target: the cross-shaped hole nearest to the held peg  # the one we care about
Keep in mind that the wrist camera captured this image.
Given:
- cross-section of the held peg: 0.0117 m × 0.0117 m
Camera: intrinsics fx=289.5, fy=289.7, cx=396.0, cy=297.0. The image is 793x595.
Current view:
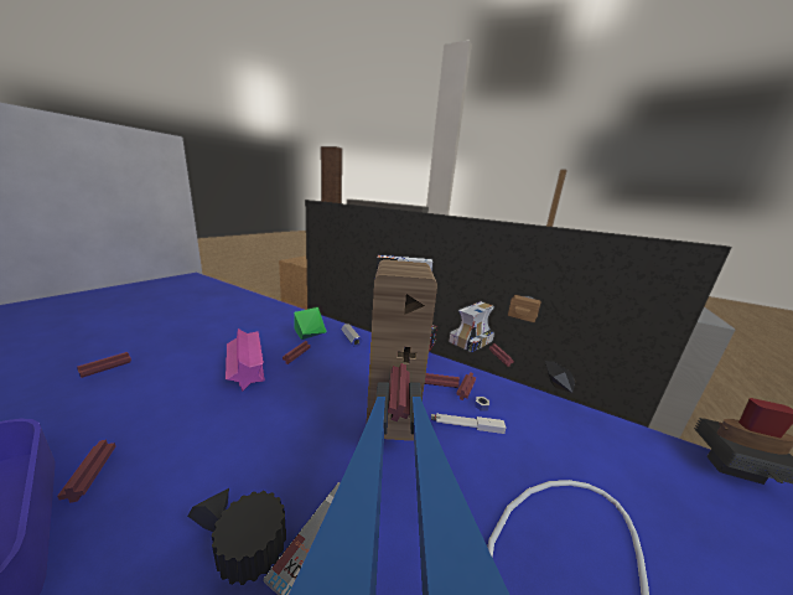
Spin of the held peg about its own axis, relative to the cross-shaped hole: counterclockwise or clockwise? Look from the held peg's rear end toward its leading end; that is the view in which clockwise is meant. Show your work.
Across its leading end, its midline runs from (392, 367) to (408, 373)
Matched to the cross-shaped hole, that would run from (391, 369) to (409, 371)
So it's rolled about 18° clockwise
Answer: Clockwise

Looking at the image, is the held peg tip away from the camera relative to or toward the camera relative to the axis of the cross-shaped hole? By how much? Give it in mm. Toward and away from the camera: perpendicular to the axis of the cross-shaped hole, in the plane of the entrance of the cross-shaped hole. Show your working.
Leading end at (400, 370), cross-shaped hole at (406, 355)
Gap along the axis ≈ 3.3 mm
Pushed straight in, it lands at (400, 367)
Its miss has a component of 12.3 px away from the camera
Scale that way ≈ 1.31 px/mm
Offset = 12.3 / 1.31 = 9.4 mm
Answer: Away, 9.4 mm

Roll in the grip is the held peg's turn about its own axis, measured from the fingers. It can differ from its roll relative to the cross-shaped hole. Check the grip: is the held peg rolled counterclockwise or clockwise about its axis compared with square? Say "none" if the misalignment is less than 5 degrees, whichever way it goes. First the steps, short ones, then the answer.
Across its leading end, its midline runs from (392, 367) to (408, 373)
Square in the fingers, that would run from (391, 370) to (409, 370)
So it's rolled about 23° clockwise
Answer: Clockwise

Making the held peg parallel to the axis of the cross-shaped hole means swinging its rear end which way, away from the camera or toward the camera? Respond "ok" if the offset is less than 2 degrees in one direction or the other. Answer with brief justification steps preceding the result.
Leading end at (400, 370)
30 mm back along its center line: (398, 403)
If it were straight, that would be at (400, 401)
The difference has a component of 2.0 px away from the camera
At about 1.46 px/mm, that's 2.0 / 1.46 = 1.4 mm
Its rear end leans asin(1.4 / 30) = 3° that way, so its leading end points toward the camera
Answer: Toward

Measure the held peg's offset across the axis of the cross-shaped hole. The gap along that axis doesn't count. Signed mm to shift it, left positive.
-4.5 mm

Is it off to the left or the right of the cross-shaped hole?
left

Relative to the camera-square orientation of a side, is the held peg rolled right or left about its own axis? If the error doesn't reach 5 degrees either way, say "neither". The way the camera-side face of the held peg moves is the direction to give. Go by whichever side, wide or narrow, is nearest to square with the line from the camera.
Right
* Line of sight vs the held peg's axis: 36 degrees
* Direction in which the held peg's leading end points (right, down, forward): [0.04, -0.37, 0.93]
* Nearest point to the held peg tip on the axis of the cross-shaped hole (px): (406, 358)
